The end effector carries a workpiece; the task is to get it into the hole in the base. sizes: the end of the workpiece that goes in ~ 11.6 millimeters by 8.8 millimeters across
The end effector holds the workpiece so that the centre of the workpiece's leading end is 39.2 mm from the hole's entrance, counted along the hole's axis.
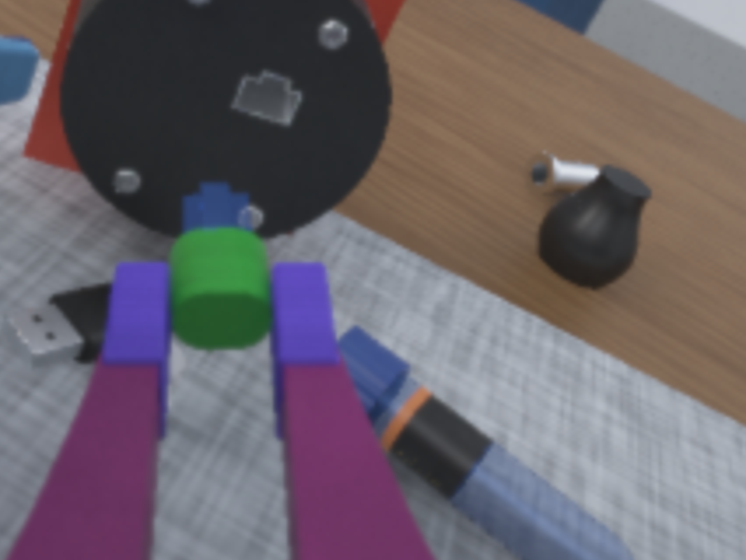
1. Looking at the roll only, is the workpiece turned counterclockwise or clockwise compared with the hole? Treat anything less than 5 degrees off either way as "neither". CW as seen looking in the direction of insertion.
Counterclockwise
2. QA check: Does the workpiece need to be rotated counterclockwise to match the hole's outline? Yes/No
No
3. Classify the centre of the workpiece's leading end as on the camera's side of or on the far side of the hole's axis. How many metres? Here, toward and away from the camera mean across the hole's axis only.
Far side, 0.001 m
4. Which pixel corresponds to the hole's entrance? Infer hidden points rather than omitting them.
x=266, y=100
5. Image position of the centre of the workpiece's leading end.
x=215, y=209
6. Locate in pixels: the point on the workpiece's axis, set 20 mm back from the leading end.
x=219, y=273
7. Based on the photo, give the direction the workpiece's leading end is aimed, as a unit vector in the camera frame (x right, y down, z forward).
[-0.04, -0.49, 0.87]
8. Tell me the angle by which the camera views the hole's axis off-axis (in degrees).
27 degrees
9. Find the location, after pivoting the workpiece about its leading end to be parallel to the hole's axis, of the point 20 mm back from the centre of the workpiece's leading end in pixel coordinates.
x=216, y=275
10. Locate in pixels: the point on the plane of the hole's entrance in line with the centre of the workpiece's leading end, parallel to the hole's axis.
x=213, y=109
